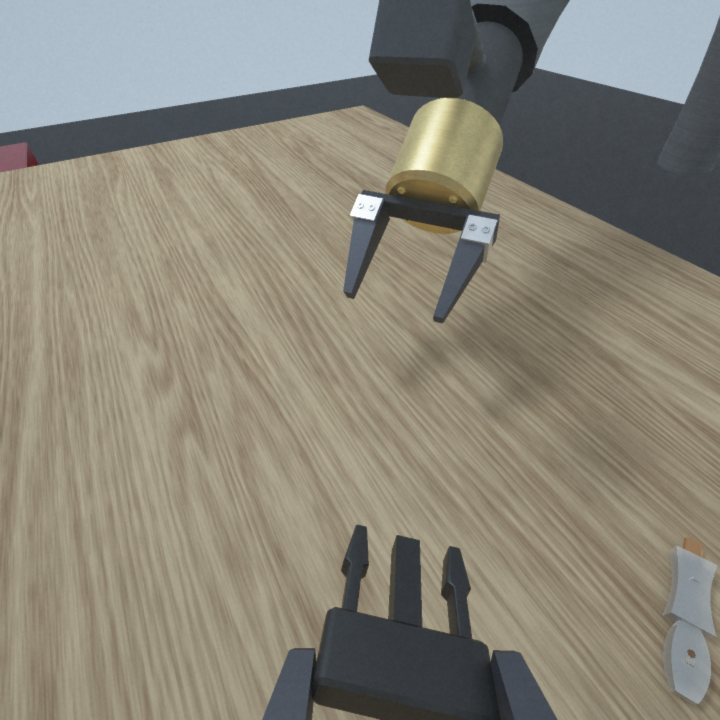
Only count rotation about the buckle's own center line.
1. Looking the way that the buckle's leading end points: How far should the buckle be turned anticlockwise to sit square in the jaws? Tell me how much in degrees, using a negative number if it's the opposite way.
12
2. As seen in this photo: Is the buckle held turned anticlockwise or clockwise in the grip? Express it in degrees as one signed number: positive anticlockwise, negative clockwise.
-12
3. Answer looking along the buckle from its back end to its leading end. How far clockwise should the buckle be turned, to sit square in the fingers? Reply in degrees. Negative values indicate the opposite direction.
-12
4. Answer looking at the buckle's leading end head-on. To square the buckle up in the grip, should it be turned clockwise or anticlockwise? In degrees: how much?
12° clockwise
